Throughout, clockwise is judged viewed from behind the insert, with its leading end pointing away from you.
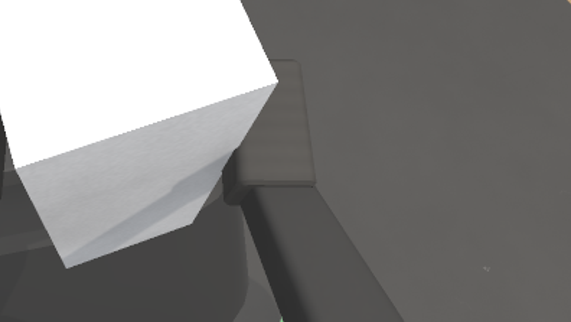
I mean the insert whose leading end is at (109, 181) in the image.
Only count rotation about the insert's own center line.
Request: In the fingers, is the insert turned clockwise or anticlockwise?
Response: Anticlockwise
